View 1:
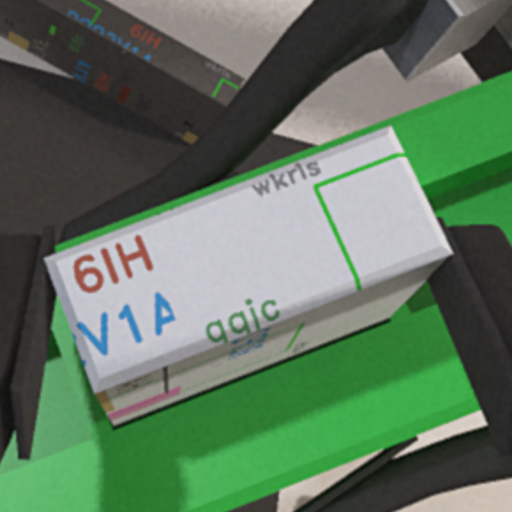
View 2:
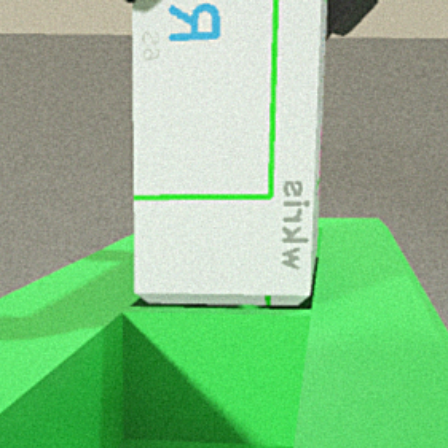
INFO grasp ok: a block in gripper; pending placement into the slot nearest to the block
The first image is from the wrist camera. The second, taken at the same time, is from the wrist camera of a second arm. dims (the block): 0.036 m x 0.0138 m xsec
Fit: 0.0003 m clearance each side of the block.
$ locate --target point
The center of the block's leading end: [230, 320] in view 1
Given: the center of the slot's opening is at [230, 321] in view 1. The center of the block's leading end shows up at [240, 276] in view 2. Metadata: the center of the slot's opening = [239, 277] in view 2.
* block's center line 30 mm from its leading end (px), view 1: [244, 264]
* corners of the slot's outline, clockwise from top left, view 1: [71, 321], [343, 216], [391, 321], [112, 431]
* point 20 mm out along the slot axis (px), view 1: [238, 287]
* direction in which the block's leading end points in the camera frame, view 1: [0.05, 0.27, 0.96]
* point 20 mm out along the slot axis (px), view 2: [243, 58]
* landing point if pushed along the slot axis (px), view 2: [240, 277]
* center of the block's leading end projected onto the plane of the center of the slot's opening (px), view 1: [230, 320]
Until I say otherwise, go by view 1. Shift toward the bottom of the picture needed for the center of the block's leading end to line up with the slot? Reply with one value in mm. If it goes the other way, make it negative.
0
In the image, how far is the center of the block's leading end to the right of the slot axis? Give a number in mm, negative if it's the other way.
0
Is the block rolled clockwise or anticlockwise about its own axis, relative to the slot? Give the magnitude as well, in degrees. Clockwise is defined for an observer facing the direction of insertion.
0.0°
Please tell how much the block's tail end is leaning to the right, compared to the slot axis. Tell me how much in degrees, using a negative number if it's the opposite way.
0.1
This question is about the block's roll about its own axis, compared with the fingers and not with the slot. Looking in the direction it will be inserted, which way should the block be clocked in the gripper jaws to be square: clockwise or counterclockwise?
Clockwise
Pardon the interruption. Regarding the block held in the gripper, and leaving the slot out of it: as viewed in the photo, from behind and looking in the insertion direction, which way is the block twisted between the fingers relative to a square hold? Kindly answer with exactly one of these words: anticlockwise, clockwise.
anticlockwise
